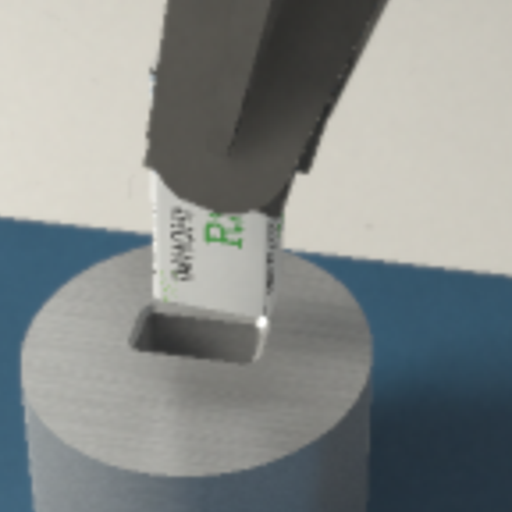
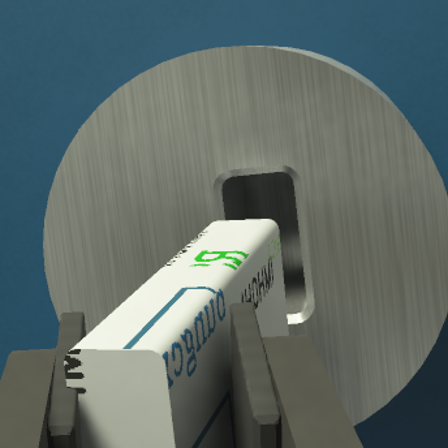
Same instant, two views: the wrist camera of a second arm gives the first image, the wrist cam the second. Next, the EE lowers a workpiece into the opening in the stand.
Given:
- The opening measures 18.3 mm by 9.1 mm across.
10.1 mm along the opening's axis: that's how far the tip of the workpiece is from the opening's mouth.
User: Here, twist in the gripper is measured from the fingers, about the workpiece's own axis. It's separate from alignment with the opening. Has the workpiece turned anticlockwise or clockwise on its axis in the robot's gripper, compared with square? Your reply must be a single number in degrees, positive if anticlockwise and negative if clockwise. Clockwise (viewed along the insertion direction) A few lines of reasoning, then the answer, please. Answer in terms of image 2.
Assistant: Across its tip, its midline runs from (214, 293) to (285, 292)
Square in the fingers, that would run from (214, 291) to (285, 294)
So it's rolled about 3° anticlockwise
Final answer: 3
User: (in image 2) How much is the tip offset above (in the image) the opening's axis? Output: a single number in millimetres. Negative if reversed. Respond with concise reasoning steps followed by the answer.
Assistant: Tip at (249, 293), opening at (263, 246)
Gap along the axis ≈ 10.1 mm
Pushed straight in, it lands at (257, 274)
Its miss has a component of 27.7 px toward the bottom of the picture
Scale that way ≈ 7.78 px/mm
Offset = 27.7 / 7.78 = 3.6 mm
Final answer: -3.6
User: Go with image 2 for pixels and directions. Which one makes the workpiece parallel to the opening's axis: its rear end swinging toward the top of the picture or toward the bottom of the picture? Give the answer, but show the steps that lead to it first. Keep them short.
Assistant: Tip at (249, 293)
30 mm back along its center line: (173, 392)
If it were straight, that would be at (215, 373)
The difference has a component of 23.7 px toward the bottom of the picture
At about 10.85 px/mm, that's 23.7 / 10.85 = 2.2 mm
Its rear end leans asin(2.2 / 30) = 4° that way, so its tip points toward the top of the picture
Final answer: up
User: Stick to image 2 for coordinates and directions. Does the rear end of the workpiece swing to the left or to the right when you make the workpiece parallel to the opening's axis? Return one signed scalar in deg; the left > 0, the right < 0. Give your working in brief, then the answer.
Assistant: Tip at (249, 293)
30 mm back along its center line: (173, 392)
If it were straight, that would be at (215, 373)
The difference has a component of 42.0 px to the left
At about 11.19 px/mm, that's 42.0 / 11.19 = 3.8 mm
Its rear end leans asin(3.8 / 30) = 7° that way, so its tip points to the right
Final answer: -7
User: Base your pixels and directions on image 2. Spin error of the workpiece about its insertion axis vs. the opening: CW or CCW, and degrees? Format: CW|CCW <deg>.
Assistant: CW 2
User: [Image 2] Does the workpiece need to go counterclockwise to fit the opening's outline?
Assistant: Yes
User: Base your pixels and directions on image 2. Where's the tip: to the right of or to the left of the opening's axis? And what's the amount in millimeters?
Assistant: left, 0.7 mm
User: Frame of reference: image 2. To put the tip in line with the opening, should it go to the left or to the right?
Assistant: right
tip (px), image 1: (218, 288)
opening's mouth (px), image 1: (199, 333)
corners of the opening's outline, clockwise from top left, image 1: (148, 306), (264, 320), (252, 360), (132, 345)
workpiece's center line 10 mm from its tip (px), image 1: (218, 240)
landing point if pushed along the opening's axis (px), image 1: (219, 341)
